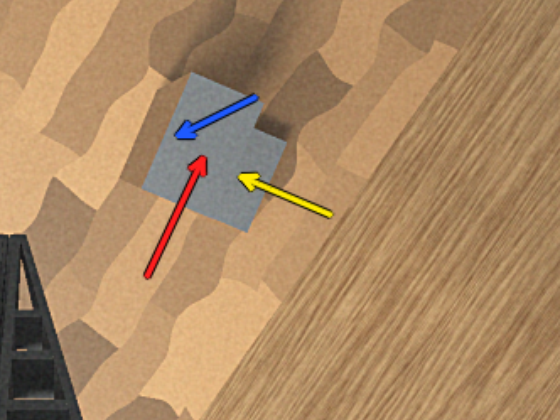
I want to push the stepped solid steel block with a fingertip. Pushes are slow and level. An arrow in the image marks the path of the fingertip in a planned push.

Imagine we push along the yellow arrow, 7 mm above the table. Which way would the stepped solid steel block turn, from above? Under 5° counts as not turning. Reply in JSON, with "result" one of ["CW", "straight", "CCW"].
{"result": "straight"}

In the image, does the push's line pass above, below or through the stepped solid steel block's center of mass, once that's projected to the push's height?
Through it

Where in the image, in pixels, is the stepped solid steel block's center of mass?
[189, 150]

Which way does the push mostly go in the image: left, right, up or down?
left

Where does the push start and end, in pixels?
From [329, 214] to [241, 176]
